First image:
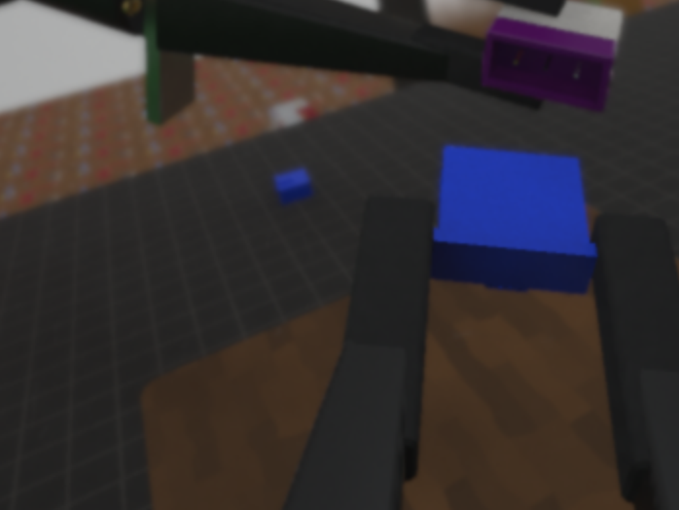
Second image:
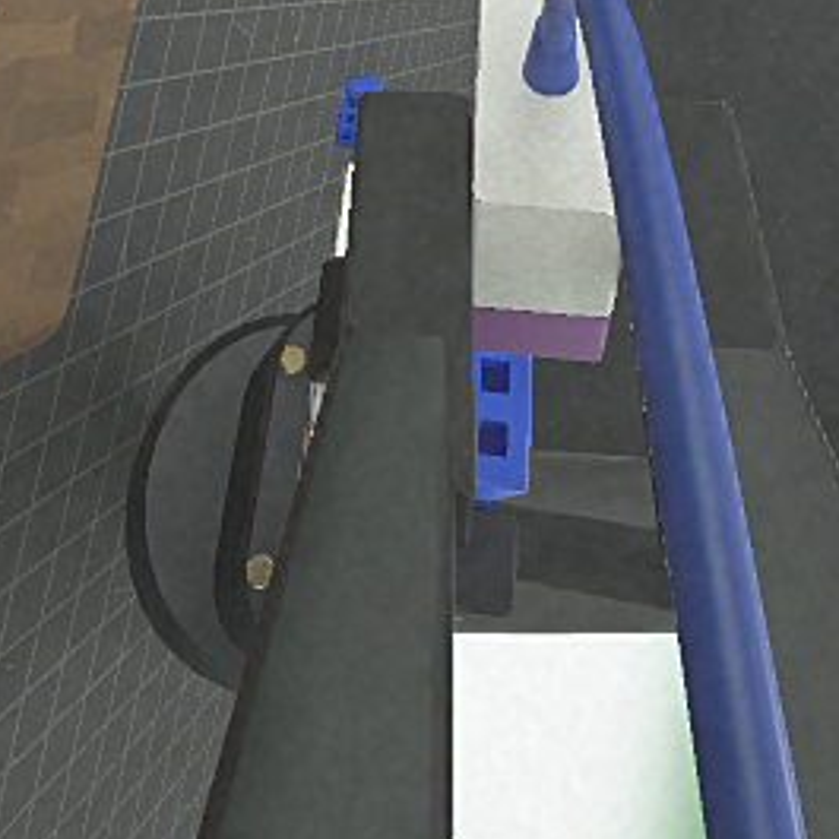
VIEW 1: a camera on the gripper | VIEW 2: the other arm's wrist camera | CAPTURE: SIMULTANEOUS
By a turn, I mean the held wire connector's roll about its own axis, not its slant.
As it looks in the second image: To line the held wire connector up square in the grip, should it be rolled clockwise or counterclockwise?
clockwise
